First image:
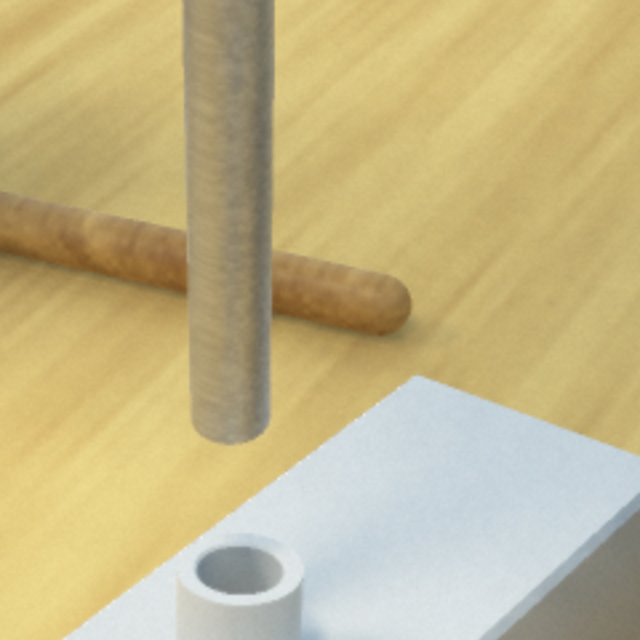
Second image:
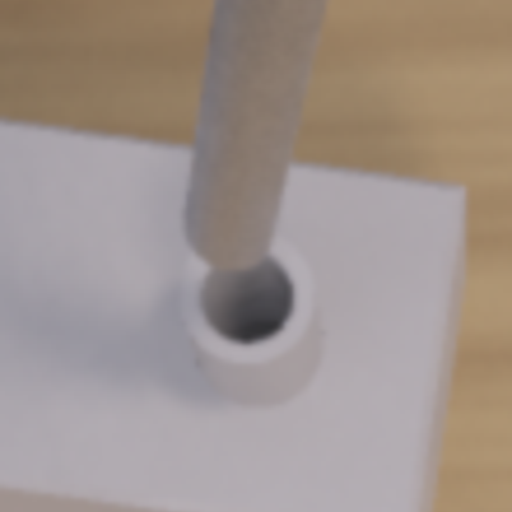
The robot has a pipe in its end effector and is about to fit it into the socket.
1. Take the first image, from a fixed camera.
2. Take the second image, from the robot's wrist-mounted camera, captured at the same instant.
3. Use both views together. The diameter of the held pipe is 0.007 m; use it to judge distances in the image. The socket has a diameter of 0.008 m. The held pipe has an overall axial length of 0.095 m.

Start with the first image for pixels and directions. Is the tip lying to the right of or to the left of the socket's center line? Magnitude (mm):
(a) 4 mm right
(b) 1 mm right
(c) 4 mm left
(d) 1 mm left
d

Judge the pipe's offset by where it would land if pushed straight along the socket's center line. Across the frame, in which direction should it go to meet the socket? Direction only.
right

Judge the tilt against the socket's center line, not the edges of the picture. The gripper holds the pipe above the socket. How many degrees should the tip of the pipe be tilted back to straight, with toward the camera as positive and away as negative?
+13°

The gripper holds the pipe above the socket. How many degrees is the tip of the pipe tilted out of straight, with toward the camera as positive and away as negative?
-13°

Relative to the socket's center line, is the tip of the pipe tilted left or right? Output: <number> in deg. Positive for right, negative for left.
1
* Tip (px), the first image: (230, 416)
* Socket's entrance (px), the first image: (240, 568)
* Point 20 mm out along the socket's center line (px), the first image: (245, 379)
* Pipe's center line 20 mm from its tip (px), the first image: (229, 241)
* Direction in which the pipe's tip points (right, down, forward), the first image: [-0.01, 0.67, 0.74]
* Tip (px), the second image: (228, 227)
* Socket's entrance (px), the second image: (246, 295)
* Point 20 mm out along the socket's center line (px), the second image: (218, 187)
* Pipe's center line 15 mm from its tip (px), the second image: (248, 118)
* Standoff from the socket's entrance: 16 mm
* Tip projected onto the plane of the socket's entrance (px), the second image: (249, 310)
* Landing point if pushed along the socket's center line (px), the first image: (226, 566)
